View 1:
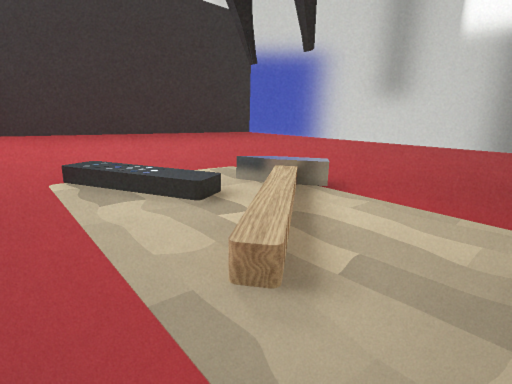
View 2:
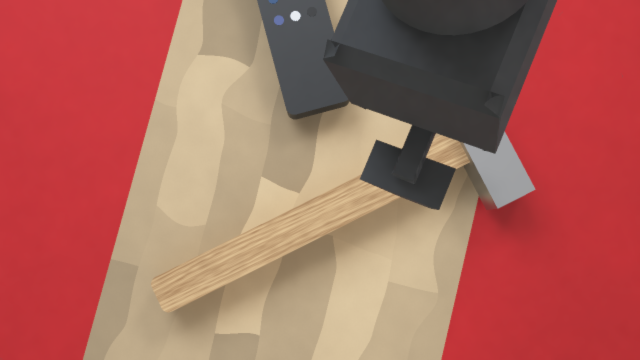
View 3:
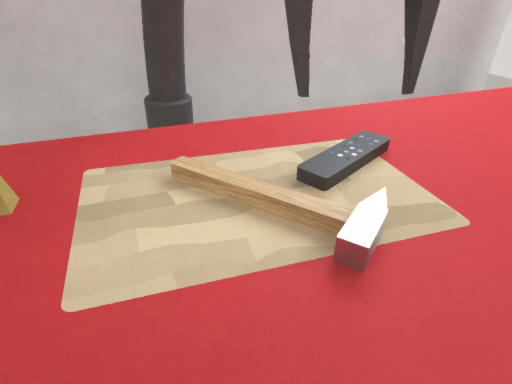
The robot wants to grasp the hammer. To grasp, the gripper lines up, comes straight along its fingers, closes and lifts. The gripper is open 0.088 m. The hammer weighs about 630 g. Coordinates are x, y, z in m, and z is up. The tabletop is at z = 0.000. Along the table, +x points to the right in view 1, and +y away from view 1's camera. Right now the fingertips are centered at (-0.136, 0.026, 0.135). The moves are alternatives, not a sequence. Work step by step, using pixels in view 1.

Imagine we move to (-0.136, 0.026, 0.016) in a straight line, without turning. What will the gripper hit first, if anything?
Path of the gripper's tip: (277, 58) to (273, 172)
Height above the table: 0.135 m to 0.016 m
After 0.106 m, a finger hits the hammer at (250, 157).
Answer: The hammer

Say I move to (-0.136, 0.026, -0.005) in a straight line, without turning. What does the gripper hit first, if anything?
Path of the gripper's tip: (277, 58) to (272, 190)
Height above the table: 0.135 m to -0.005 m
After 0.106 m, a finger hits the hammer at (250, 157).
Answer: The hammer

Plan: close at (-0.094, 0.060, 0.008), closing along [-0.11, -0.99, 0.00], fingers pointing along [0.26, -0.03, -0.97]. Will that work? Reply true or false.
Open fingertips: (307, 182) and (304, 169)
Their height above the table: 0.008 m
Way in: clear.
The fingers overlap it by 0.022 m from their tips.
Width at the pads: 0.028 m
Once gripped, the pads press on it head-on.
Weight: about 630 g
Center of mass: (288, 172)
The pads can hold that.
Answer: true

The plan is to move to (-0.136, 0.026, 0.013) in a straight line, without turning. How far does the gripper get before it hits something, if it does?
Path of the gripper's tip: (277, 58) to (273, 175)
Height above the table: 0.135 m to 0.013 m
After 0.105 m, a finger hits the hammer at (250, 156).
Answer: About 0.105 m
